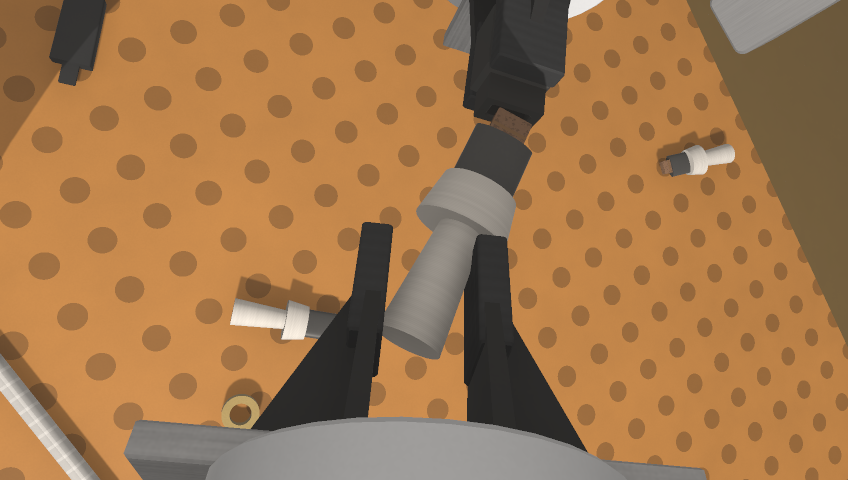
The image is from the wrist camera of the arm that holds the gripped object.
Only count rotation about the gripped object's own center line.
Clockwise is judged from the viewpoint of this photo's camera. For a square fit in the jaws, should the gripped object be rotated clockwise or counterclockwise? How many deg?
9° counterclockwise
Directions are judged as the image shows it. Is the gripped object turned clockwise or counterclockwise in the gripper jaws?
clockwise
